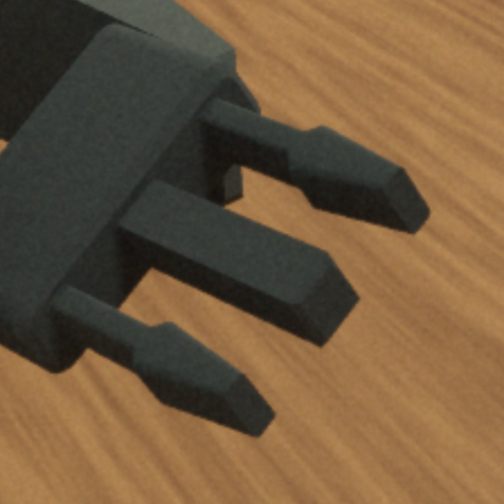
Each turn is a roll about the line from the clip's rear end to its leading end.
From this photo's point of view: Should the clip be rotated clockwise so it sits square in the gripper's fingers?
yes

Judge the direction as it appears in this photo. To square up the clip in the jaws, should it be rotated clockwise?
yes

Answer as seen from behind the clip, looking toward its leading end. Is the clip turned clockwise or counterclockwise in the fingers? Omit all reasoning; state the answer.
clockwise
